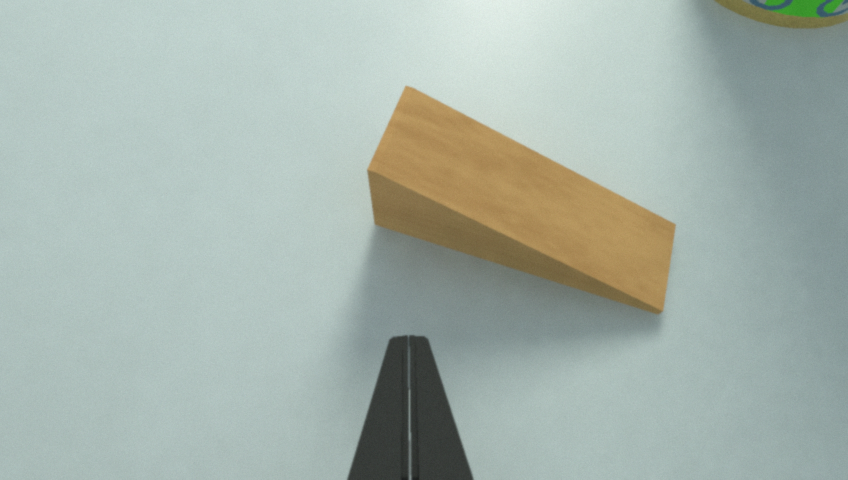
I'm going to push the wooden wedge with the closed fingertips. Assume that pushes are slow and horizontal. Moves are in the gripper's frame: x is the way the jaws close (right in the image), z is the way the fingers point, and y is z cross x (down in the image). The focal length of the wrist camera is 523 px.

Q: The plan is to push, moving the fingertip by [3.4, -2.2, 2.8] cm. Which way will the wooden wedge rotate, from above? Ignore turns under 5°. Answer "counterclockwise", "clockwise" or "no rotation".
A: counterclockwise

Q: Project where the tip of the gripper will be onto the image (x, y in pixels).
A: [540, 202]
